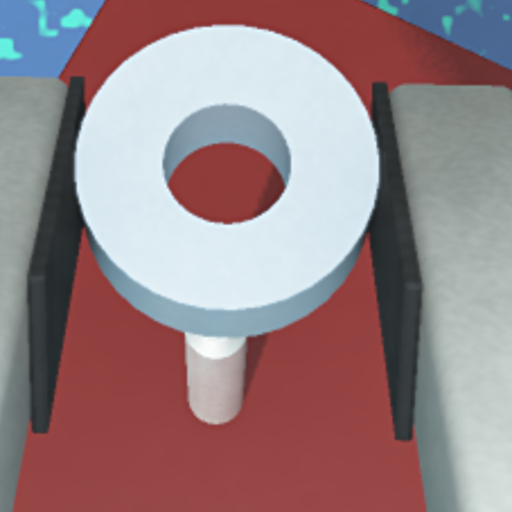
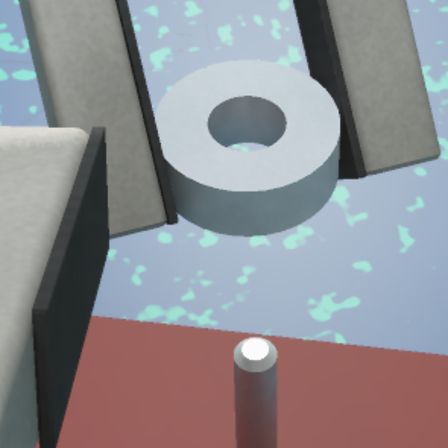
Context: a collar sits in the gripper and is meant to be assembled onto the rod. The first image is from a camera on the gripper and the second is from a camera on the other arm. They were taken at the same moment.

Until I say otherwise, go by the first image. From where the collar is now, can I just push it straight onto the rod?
Yes. It's lined up and straight, so guide it straight on.
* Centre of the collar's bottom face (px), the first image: x=226, y=199
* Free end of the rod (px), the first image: x=216, y=324
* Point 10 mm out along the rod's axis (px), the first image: x=216, y=294
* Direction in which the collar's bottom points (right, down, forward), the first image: [0.00, 0.37, 0.93]
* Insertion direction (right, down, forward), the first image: [0.00, 0.37, 0.93]
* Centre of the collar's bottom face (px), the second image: x=247, y=170
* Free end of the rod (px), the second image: x=255, y=349
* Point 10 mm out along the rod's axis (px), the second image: x=254, y=303
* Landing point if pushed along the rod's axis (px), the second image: x=250, y=350
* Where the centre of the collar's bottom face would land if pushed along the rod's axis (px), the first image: x=223, y=323

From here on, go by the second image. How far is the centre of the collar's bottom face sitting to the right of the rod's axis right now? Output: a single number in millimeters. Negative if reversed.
-0.7
